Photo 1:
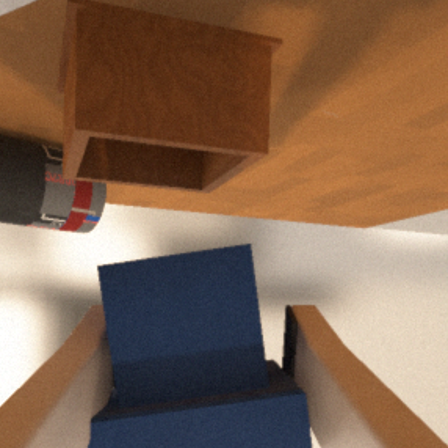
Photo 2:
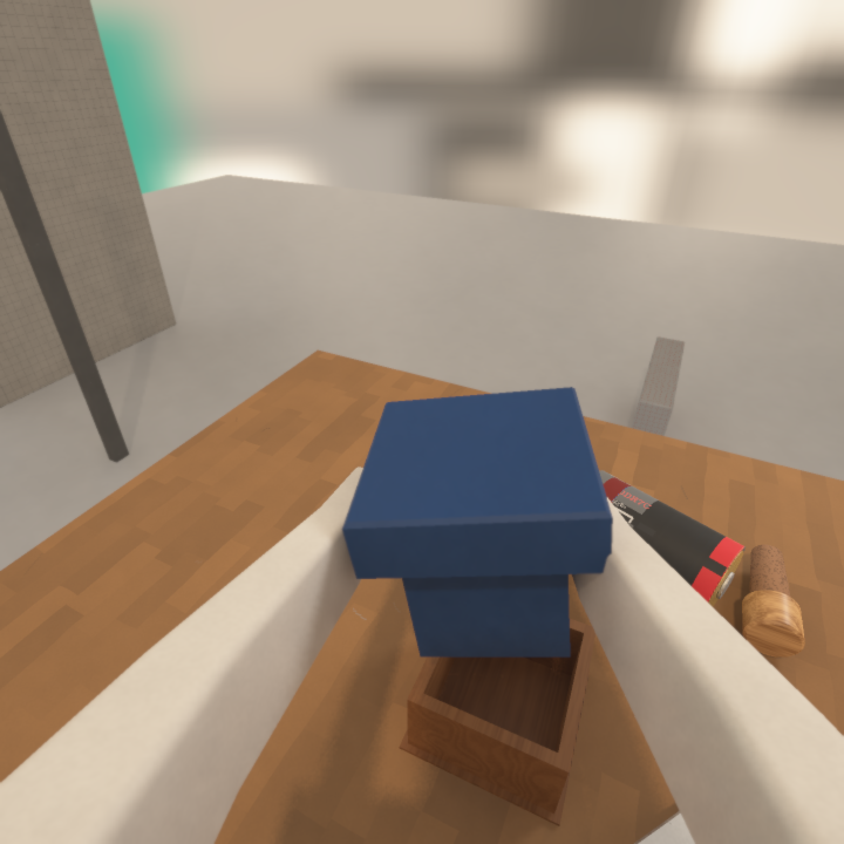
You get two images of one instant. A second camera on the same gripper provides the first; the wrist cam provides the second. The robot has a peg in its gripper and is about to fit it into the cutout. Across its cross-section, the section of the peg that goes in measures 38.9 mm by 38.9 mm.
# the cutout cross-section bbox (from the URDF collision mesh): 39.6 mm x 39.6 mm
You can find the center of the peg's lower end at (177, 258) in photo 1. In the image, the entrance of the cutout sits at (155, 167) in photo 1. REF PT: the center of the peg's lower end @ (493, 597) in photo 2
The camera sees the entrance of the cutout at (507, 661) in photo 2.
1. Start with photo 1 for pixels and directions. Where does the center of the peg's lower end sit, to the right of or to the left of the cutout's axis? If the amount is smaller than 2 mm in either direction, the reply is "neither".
right

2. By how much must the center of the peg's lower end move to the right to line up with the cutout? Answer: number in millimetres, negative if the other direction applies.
-6.7

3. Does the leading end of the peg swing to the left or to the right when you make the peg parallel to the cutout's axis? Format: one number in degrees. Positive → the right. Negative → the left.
10

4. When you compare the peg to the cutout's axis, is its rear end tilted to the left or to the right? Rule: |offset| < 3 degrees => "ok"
right

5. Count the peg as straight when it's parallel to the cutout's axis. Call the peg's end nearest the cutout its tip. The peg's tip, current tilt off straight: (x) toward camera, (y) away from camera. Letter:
x

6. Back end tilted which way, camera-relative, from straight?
Away from the camera.

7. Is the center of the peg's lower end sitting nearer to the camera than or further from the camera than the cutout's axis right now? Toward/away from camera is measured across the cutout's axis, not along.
further

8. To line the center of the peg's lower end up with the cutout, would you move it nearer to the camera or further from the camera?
nearer

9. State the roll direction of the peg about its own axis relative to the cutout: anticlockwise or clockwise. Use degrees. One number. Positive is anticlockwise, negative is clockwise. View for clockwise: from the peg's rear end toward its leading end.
18
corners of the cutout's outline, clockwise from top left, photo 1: (89, 136), (249, 156), (202, 190), (75, 177)
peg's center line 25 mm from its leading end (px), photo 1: (189, 344)
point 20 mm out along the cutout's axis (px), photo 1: (153, 241)
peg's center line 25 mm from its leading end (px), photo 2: (485, 533)
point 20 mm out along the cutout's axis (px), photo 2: (514, 621)
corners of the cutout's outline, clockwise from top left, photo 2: (469, 591), (584, 633), (558, 753), (423, 693)
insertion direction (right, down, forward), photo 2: [-0.01, 0.83, 0.56]
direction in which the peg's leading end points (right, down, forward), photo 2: [0.15, 0.86, 0.49]
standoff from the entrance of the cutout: 24.0 mm
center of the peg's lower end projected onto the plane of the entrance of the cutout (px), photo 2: (486, 646)
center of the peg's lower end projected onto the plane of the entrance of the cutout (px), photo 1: (179, 172)
